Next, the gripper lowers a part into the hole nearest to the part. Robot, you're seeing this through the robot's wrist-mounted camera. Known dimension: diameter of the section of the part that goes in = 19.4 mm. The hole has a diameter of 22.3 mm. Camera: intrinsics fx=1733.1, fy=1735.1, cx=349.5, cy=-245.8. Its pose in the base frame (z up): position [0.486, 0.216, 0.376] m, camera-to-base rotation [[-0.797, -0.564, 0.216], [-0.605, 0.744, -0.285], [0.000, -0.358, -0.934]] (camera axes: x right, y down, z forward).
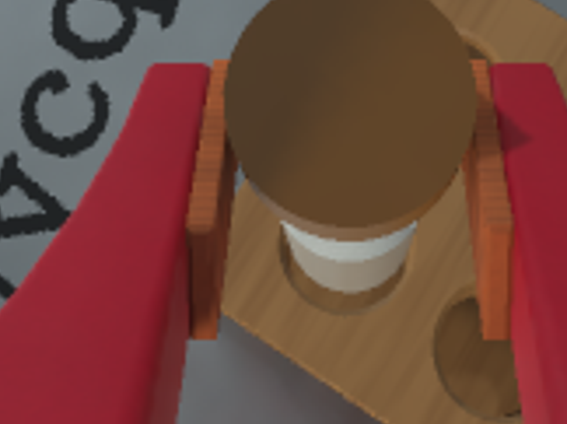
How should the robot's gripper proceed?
It's lined up and straight, so slide it straight in.
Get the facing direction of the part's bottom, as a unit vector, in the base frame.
[0.00, 0.00, -1.00]
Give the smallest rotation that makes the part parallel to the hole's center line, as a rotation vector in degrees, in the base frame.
[0, 0, 0]
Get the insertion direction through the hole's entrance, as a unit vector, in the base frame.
[0.00, 0.00, -1.00]
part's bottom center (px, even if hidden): (349, 227)
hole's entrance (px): (347, 243)
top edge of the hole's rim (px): (347, 179)
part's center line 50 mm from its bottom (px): (350, 189)
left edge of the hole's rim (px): (284, 243)
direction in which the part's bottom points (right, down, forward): [0.00, 0.35, 0.94]
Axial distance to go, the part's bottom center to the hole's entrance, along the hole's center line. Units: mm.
Hard to tell from nearly end-on: about 10 to 43 mm. A look from the side would help.
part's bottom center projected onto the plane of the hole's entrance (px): (349, 249)
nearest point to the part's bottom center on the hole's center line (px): (347, 221)
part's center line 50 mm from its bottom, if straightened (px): (349, 188)
